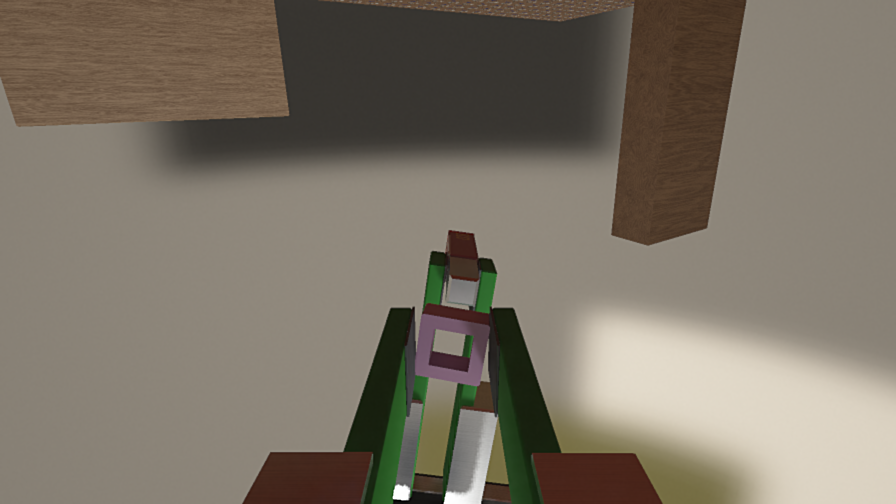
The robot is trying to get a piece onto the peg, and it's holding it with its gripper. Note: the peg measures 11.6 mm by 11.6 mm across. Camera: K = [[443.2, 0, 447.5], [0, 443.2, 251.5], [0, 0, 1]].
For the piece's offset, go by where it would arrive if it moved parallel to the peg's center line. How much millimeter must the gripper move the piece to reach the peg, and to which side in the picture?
3.6 mm to the right
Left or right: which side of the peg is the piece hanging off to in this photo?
left
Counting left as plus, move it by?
-3.6 mm
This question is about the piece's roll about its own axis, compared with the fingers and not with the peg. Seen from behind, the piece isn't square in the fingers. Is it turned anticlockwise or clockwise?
clockwise
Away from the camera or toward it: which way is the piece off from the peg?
away
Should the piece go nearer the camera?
Yes
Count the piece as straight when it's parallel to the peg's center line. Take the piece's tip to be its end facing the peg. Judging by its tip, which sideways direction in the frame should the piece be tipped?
Left
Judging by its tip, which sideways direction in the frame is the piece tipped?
Right
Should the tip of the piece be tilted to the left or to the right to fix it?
The tip should be tilted to the left.
